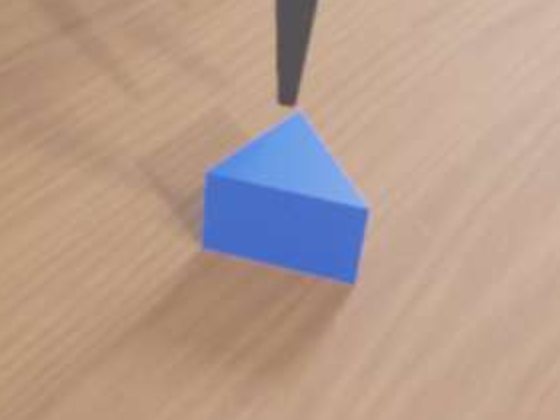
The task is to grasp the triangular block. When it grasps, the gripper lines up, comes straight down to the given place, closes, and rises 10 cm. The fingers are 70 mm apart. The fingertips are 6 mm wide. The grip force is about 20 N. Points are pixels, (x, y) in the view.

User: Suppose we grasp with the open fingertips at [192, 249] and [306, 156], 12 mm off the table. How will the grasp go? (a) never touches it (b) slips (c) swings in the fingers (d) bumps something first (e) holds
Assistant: e
